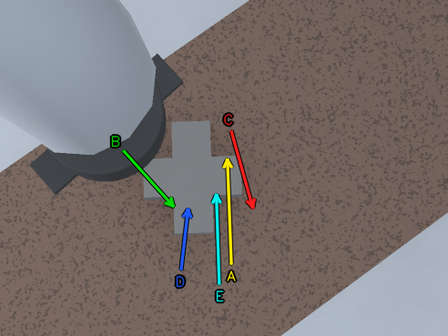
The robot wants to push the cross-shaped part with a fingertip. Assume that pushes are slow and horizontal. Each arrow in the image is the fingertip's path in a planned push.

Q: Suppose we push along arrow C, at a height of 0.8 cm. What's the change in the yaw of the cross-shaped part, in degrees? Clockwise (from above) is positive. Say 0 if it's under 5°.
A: 44
